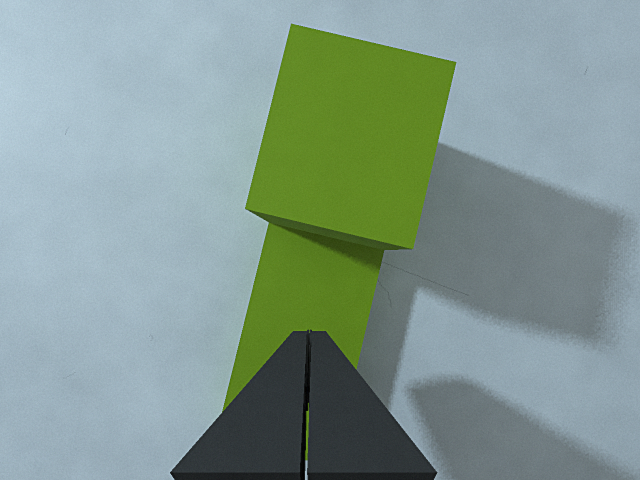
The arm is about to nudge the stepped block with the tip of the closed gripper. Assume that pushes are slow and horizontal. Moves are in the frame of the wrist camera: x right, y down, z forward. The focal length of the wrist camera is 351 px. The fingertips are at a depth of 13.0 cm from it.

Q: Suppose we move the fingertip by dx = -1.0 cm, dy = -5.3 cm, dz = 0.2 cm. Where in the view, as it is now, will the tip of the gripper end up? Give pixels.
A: [284, 201]

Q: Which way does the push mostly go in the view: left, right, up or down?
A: up

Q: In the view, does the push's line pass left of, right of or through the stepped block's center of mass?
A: Left of it

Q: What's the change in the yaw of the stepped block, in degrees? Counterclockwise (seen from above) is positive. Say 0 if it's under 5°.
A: -7

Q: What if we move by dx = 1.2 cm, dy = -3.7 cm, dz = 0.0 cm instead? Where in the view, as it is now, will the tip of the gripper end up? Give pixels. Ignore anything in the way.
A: [341, 243]
